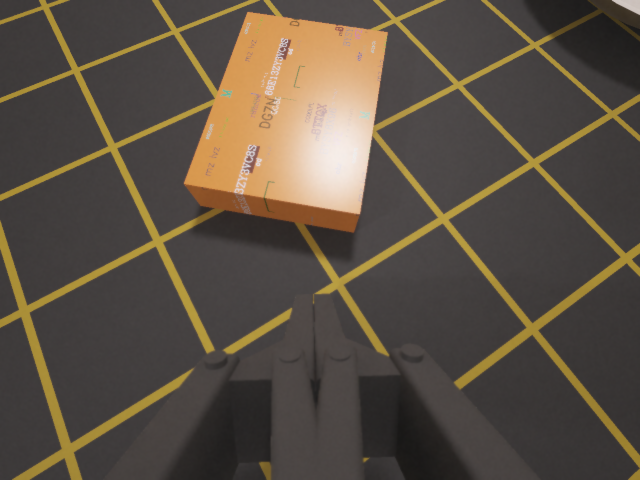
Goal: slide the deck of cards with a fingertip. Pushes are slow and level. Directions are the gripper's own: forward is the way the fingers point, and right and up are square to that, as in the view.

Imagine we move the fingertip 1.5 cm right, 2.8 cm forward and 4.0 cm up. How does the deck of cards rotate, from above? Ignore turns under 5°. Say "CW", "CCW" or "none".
CCW
